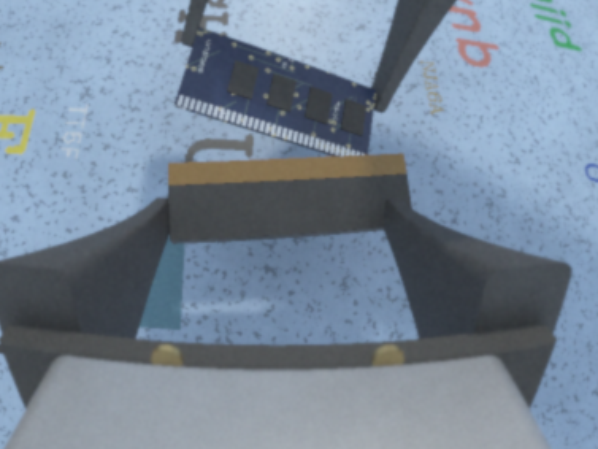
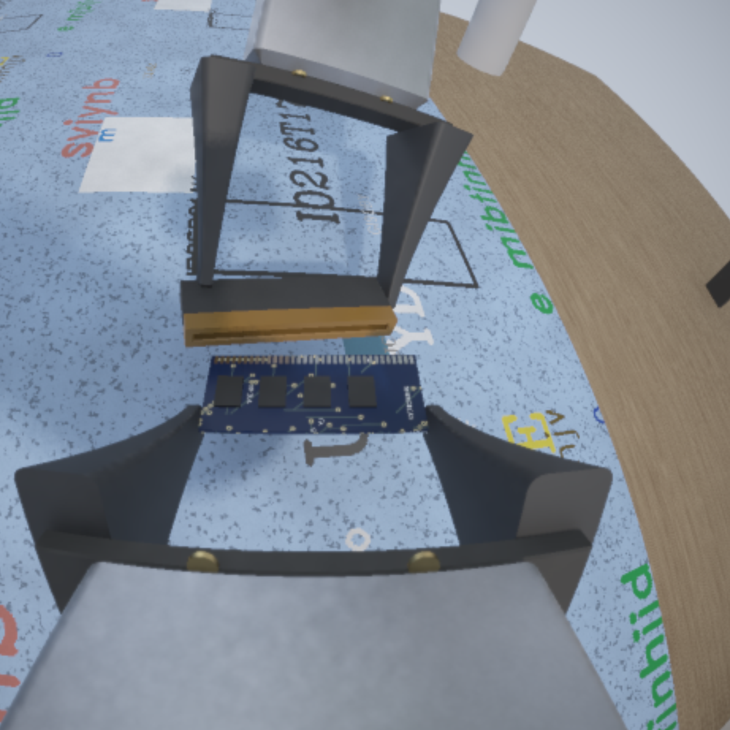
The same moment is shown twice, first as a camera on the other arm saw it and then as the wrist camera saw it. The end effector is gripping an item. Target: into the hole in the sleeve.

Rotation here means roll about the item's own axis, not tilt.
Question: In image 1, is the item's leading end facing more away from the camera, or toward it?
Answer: Toward
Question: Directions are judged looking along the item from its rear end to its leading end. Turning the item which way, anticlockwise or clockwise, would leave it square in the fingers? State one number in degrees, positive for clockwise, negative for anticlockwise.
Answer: 0.0
